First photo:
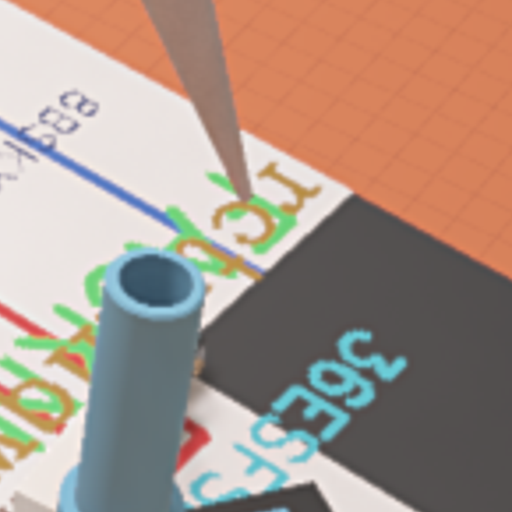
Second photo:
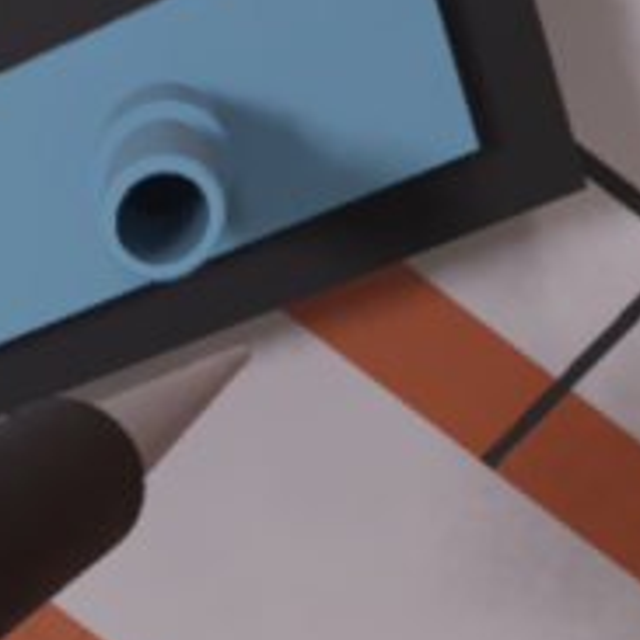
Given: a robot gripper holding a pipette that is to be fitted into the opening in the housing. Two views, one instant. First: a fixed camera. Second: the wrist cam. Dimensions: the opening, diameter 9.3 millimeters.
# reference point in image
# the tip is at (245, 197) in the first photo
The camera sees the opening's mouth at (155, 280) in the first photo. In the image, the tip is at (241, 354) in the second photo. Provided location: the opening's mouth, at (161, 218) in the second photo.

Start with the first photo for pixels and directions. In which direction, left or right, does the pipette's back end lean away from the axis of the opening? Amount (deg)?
left, 20°
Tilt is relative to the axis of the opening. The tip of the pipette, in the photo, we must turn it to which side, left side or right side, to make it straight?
left
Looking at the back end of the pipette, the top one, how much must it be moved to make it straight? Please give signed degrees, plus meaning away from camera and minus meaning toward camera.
+6°
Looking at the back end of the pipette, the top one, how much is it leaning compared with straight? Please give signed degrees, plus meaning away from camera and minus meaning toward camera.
-6°
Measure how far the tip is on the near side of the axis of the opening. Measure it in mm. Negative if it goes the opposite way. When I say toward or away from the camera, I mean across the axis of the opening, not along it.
7.9
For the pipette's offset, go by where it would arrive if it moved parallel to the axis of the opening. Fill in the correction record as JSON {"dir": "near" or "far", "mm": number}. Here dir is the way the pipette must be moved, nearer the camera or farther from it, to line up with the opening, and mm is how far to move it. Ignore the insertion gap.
{"dir": "far", "mm": 7.9}
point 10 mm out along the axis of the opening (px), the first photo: (164, 222)
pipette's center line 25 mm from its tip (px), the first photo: (194, 46)
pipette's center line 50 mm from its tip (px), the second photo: (13, 516)
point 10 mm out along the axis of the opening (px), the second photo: (162, 232)
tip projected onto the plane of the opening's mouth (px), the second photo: (232, 309)
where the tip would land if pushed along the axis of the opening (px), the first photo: (220, 339)
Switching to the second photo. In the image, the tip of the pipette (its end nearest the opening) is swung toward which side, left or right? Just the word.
right
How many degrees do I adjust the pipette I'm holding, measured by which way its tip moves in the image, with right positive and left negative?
-20°
